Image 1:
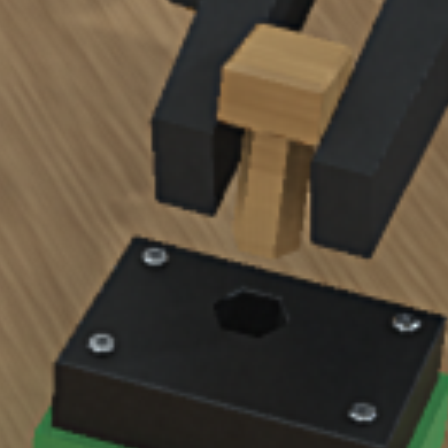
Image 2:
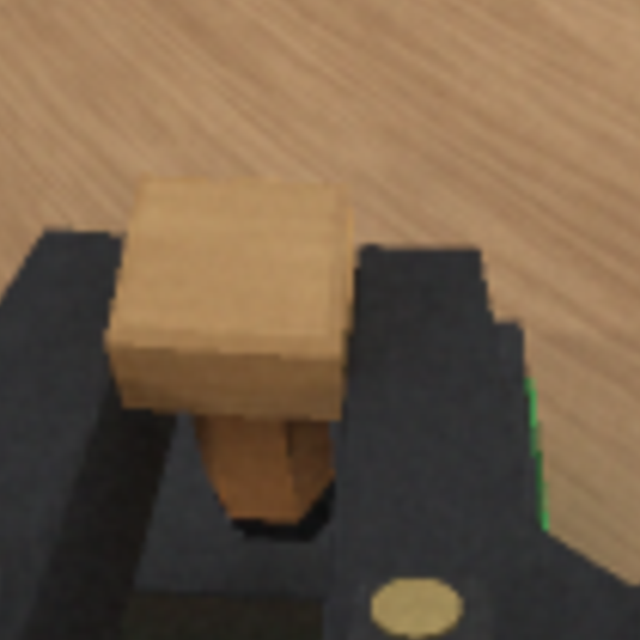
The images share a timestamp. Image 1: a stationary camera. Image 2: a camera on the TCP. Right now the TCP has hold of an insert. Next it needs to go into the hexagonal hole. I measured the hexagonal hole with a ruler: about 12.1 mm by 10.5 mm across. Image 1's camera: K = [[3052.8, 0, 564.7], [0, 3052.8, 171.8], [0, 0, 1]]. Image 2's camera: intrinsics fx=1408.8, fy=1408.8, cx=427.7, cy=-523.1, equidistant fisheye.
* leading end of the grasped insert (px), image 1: [265, 240]
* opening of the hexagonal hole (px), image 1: [250, 312]
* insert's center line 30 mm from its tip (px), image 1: [287, 71]
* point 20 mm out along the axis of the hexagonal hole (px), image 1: [260, 209]
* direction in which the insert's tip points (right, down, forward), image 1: [-0.16, 0.86, 0.49]
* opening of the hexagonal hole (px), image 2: [280, 493]
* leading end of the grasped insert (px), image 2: [268, 472]
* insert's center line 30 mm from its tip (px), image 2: [236, 279]
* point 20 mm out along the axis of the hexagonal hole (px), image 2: [264, 370]
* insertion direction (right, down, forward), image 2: [0.00, 0.96, 0.28]
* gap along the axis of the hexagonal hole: 10.9 mm
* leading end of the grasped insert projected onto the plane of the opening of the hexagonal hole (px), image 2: [277, 534]
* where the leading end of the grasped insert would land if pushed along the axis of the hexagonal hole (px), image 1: [260, 295]
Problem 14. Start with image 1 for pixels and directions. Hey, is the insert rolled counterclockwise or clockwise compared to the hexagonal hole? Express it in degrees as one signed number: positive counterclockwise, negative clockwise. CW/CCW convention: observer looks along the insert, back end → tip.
-1
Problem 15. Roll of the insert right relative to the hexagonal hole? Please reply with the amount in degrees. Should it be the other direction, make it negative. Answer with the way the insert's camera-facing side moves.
-1
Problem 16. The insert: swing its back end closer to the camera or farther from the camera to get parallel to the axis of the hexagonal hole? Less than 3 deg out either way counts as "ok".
closer
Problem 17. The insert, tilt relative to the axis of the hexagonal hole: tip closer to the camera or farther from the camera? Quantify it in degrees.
closer, 5 deg
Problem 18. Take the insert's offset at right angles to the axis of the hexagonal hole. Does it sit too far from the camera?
Yes.
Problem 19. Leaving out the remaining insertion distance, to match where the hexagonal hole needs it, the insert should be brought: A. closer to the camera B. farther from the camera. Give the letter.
A
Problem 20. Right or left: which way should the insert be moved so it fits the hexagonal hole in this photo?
left
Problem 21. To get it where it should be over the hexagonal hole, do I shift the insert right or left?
left
